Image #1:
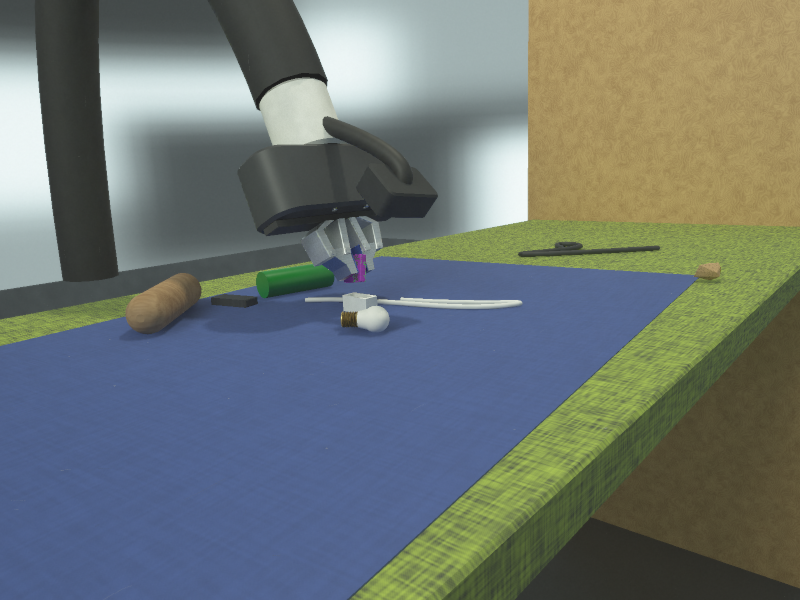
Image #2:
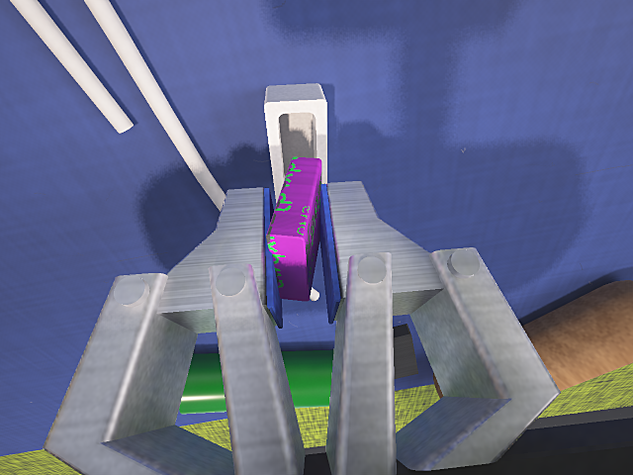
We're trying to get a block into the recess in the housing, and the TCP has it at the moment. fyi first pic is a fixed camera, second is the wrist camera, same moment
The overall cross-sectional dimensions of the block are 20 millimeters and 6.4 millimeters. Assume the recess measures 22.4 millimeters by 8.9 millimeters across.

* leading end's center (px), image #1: (354, 282)
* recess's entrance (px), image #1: (359, 295)
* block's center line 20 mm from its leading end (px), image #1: (355, 257)
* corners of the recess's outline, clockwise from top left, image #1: (346, 295), (354, 293), (373, 296), (365, 298)
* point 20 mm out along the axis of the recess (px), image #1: (358, 271)
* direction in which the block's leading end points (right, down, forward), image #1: [-0.01, 1.00, -0.06]
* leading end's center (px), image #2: (308, 194)
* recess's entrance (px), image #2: (299, 158)
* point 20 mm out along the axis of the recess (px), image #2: (304, 203)
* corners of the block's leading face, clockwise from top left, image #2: (291, 156), (321, 157), (323, 225), (297, 223)
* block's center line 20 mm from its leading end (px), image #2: (292, 263)
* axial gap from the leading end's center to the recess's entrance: 11.1 mm
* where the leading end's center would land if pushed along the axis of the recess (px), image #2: (305, 170)
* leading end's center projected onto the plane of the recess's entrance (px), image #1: (355, 295)

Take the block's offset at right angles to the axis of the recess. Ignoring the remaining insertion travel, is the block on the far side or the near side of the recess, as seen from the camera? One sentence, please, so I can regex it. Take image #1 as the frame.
It is on the far side.

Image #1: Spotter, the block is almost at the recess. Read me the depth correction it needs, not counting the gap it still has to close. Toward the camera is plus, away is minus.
+1.6 mm

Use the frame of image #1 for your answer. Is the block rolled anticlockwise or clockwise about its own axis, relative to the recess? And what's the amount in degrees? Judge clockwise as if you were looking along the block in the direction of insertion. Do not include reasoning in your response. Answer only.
0 degrees

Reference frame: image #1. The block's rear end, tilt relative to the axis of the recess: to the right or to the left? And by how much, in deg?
right, 4 degrees

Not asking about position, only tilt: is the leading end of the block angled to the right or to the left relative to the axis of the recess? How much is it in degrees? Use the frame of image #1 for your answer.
left, 4 degrees

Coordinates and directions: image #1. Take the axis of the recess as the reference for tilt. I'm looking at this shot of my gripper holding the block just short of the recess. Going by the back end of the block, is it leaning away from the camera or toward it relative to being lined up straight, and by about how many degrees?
Away from the camera, 15°

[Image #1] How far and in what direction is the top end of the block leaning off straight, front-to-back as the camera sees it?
15° away from the camera
